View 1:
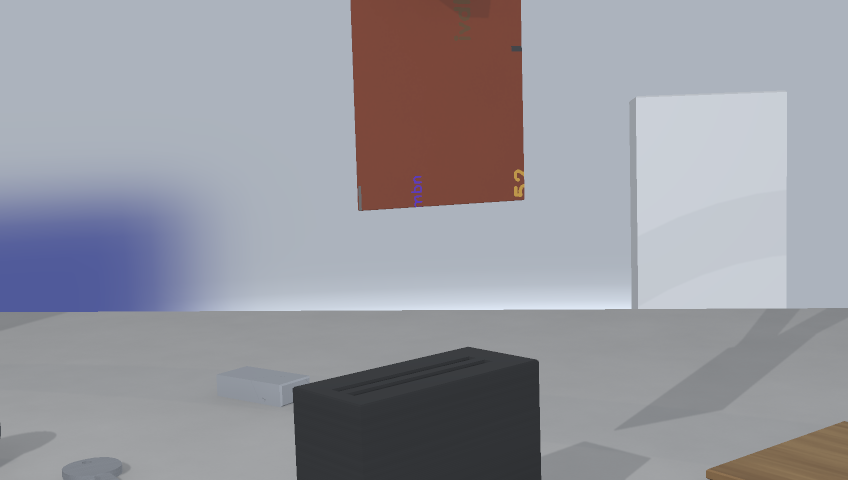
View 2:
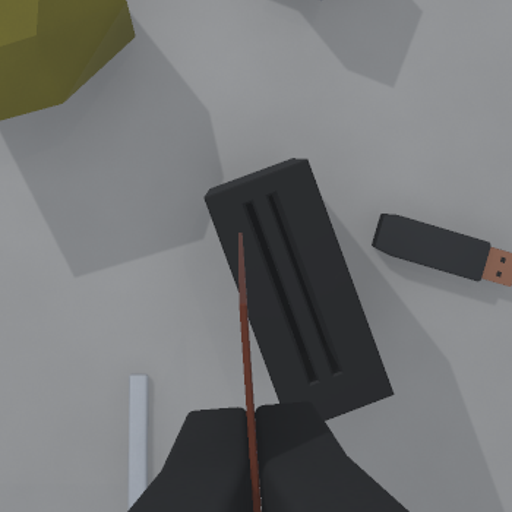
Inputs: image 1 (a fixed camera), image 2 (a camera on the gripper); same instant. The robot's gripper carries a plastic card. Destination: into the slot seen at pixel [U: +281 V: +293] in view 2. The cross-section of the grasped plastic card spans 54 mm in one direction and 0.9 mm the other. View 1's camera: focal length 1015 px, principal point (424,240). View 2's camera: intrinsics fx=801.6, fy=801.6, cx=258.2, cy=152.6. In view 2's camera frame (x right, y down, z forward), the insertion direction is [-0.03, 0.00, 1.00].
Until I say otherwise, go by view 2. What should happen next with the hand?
Twist the plastic card 16° anticlockwise, as seen from its rear end. Move the plastic card 0.0105 m to the right and 0.0042 m toward the top of the picture. Then guide it straight in.
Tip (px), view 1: (444,205)
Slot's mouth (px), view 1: (423,376)
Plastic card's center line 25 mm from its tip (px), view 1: (442,118)
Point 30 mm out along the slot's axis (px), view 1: (420,279)
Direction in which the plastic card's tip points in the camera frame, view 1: [0.03, 0.99, 0.11]
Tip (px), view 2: (248,352)
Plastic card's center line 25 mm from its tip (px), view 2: (250,384)
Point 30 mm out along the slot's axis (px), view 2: (288,313)
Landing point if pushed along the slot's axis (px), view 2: (245,307)
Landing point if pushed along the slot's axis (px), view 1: (450,382)
